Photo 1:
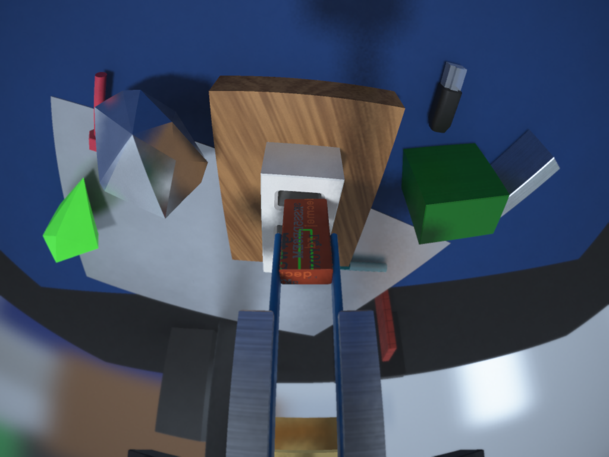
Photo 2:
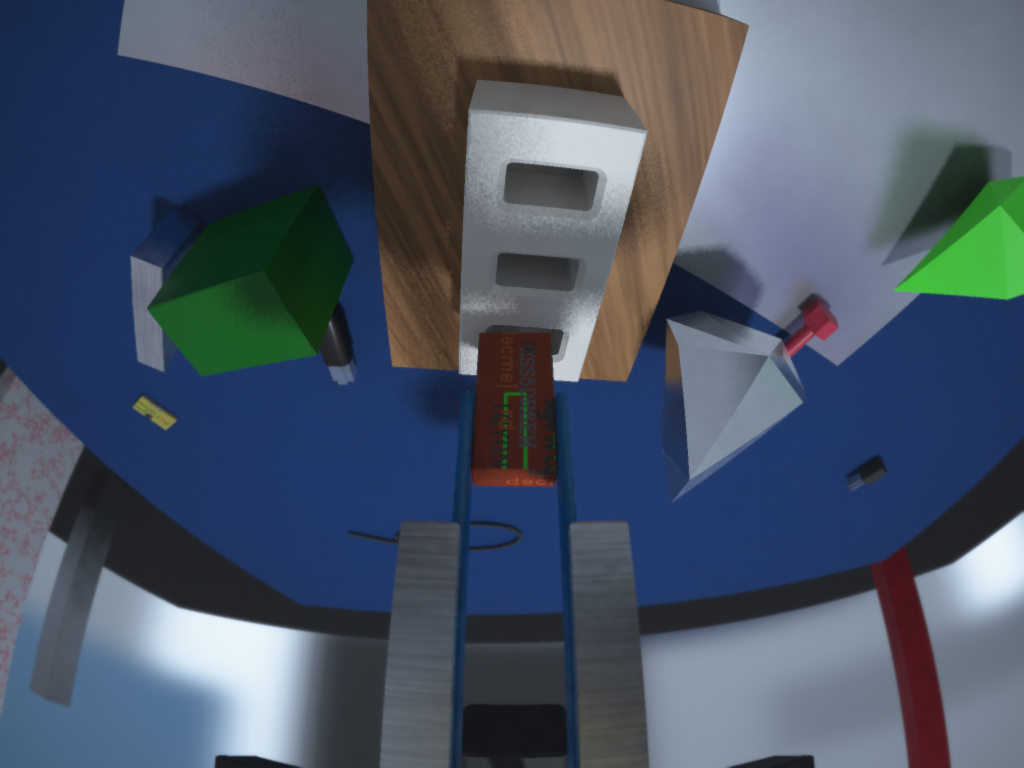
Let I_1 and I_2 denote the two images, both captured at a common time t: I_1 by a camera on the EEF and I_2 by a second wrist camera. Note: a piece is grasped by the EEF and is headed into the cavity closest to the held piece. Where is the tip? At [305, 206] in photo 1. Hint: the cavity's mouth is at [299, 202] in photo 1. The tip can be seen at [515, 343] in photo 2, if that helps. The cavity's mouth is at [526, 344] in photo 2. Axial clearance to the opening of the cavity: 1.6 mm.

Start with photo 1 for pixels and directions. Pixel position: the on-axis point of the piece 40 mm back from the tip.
[306, 263]
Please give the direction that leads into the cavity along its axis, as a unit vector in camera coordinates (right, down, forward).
[0.00, -0.76, 0.65]
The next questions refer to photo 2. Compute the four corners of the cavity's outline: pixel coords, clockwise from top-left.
[491, 328], [564, 333], [558, 359], [489, 354]
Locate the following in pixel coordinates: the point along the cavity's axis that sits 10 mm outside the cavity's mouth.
[526, 366]
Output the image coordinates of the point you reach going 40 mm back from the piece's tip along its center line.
[514, 453]
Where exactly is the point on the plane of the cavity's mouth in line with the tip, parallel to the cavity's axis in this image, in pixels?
[515, 339]
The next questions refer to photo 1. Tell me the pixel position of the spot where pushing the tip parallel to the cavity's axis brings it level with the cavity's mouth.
[305, 204]
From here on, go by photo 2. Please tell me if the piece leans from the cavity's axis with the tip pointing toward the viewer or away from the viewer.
Toward
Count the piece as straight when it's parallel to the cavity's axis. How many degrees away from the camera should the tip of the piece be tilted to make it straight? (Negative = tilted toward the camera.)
5°
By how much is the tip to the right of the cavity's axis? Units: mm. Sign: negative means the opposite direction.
-3.6
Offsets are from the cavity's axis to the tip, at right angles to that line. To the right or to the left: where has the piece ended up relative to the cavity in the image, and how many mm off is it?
To the left, 3.6 mm
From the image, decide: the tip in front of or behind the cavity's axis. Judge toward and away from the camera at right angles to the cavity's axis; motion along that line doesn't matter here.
In front
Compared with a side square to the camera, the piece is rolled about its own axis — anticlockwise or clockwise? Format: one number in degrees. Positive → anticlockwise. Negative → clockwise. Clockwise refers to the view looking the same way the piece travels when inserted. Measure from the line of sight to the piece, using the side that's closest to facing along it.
0
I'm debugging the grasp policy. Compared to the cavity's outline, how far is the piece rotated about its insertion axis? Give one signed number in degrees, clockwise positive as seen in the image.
-6°
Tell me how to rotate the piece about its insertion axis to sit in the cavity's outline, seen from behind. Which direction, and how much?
Clockwise, 6 degrees
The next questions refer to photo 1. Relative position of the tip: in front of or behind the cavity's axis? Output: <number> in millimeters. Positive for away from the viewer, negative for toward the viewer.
+2.0
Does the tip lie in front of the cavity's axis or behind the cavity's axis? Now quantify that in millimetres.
Behind, 2.0 mm
